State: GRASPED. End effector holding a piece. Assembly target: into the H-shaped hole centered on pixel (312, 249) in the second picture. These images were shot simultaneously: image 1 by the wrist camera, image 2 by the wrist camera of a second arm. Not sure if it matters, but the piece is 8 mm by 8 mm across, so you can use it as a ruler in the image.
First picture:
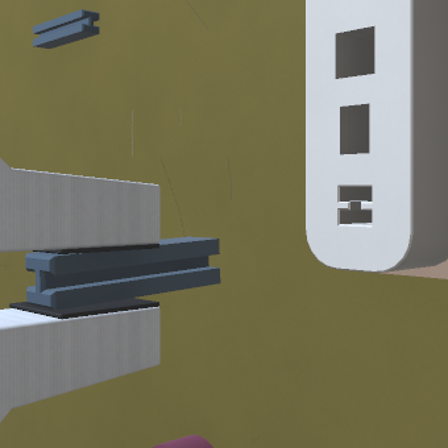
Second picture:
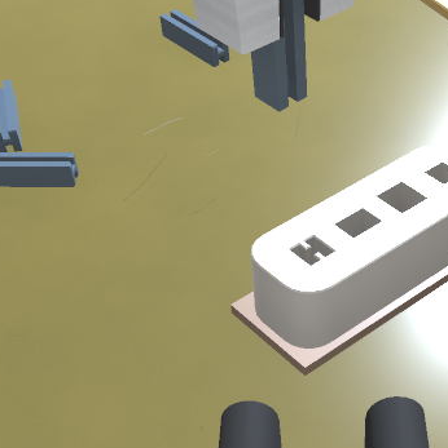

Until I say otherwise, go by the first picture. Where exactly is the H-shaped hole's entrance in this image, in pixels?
(354, 205)
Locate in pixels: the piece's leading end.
(206, 259)
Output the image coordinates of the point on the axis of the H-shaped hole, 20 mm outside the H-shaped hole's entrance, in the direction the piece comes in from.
(297, 206)
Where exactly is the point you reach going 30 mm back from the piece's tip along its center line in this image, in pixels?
(66, 277)
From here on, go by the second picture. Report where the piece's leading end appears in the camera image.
(281, 99)
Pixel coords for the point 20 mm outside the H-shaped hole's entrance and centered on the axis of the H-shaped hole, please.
(312, 185)
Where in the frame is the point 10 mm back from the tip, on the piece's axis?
(278, 53)
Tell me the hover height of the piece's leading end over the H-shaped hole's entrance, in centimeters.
4.61 cm
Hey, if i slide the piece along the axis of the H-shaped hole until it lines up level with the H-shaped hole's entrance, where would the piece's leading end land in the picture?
(285, 265)
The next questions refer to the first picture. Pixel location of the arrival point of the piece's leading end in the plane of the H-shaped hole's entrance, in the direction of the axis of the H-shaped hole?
(354, 247)
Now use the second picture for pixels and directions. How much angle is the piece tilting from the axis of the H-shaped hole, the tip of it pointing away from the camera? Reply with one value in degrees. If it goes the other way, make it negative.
1.0
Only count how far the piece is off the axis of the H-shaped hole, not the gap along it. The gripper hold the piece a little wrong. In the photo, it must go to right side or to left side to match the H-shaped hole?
Right side
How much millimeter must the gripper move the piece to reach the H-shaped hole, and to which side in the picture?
7.0 mm to the right
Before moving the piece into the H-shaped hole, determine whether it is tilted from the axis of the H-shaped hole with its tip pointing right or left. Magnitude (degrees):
right, 2.0°
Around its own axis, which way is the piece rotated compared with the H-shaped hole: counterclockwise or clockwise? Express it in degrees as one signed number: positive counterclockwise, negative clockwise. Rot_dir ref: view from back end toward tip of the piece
0.0
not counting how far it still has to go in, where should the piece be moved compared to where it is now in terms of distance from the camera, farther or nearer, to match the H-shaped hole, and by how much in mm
farther, 6.0 mm
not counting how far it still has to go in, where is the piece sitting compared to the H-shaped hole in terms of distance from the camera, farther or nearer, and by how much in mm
nearer, 6.0 mm
